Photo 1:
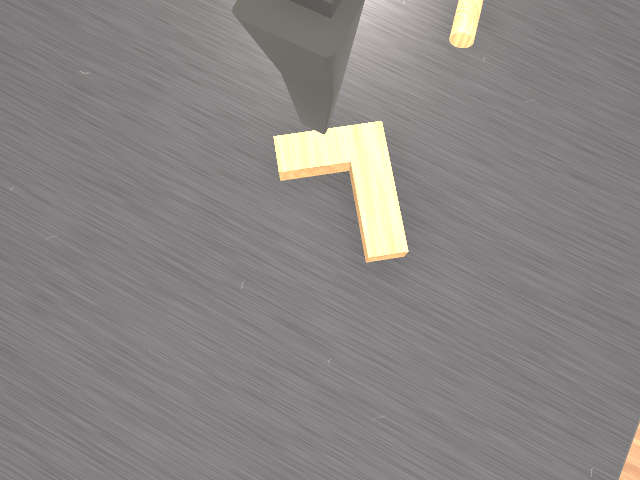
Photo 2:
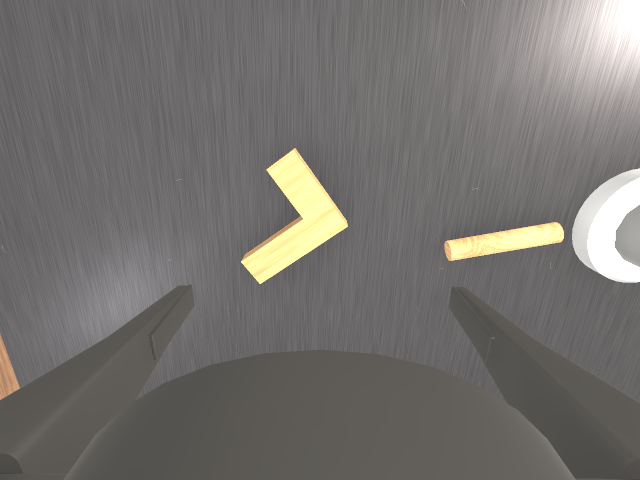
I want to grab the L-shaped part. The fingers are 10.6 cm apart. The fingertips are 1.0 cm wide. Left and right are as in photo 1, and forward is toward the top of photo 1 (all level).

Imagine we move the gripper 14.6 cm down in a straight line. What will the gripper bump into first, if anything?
The table
